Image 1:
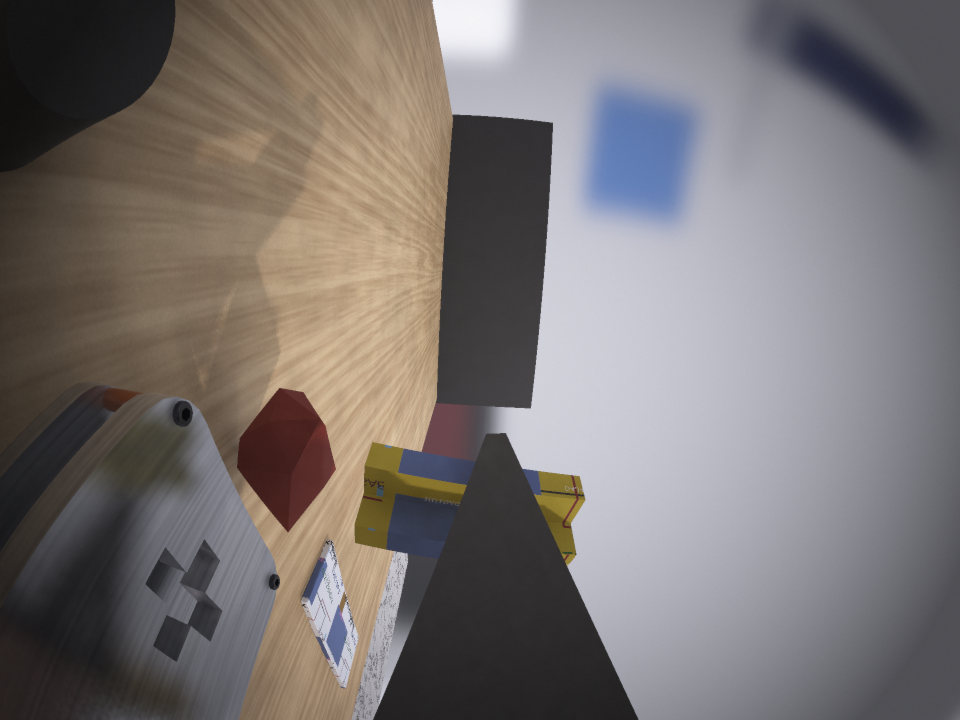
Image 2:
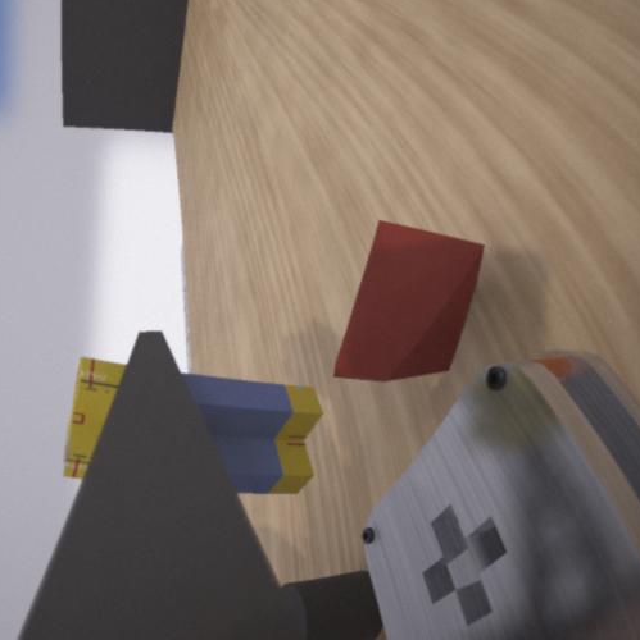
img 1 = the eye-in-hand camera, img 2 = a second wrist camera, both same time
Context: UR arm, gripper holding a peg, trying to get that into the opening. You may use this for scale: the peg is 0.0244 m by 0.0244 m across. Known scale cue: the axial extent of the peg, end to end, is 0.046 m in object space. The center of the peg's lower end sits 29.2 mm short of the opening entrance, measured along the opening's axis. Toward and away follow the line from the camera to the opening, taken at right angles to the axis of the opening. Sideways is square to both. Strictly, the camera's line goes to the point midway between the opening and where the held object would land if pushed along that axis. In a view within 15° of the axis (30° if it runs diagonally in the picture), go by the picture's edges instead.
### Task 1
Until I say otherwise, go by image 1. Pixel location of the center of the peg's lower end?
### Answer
(367, 490)
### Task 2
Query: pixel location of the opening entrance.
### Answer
(188, 600)
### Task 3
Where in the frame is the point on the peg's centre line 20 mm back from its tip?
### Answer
(454, 507)
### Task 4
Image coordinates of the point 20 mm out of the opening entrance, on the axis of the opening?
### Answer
(276, 631)
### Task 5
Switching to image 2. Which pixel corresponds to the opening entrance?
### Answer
(460, 564)
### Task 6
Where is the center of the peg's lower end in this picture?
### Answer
(292, 437)
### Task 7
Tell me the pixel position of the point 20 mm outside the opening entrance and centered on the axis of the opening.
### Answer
(378, 589)
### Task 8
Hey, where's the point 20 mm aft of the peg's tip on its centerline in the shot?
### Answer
(204, 431)
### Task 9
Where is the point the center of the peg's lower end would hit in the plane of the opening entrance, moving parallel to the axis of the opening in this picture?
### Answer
(403, 427)
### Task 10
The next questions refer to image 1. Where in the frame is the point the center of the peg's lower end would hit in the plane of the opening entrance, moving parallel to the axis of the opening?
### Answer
(256, 473)
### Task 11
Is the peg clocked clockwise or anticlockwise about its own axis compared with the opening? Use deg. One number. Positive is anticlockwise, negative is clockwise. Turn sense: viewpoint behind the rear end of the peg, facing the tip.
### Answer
0
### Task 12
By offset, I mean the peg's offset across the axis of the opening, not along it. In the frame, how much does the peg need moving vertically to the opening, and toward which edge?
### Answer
32 mm, toward the bottom edge
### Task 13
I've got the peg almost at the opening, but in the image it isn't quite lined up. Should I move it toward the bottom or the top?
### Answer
bottom
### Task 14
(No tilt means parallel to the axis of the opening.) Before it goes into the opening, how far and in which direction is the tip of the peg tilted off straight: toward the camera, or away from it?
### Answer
8° toward the camera
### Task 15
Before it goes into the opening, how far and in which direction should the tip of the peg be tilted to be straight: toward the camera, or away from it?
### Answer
8° away from the camera
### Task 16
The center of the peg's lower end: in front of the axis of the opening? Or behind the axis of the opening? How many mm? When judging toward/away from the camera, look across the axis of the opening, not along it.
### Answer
18 mm behind
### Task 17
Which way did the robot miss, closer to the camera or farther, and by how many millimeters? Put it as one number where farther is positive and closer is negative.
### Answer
+18 mm
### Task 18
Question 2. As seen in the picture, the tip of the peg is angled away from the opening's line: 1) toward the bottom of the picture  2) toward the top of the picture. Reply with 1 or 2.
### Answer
2
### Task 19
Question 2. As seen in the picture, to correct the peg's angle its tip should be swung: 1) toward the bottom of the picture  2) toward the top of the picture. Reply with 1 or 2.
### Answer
1
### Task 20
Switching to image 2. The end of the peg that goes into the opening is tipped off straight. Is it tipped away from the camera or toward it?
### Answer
away
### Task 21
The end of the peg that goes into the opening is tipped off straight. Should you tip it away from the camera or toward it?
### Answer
toward
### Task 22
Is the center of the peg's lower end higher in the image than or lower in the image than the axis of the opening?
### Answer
higher
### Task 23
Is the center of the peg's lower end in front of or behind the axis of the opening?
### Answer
behind
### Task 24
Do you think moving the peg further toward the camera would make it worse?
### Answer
No
